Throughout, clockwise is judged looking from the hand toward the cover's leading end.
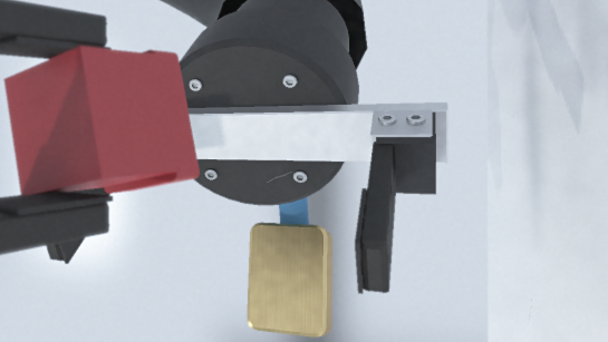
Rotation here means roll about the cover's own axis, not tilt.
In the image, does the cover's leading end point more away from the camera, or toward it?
Away

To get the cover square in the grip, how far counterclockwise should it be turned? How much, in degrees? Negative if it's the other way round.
-12
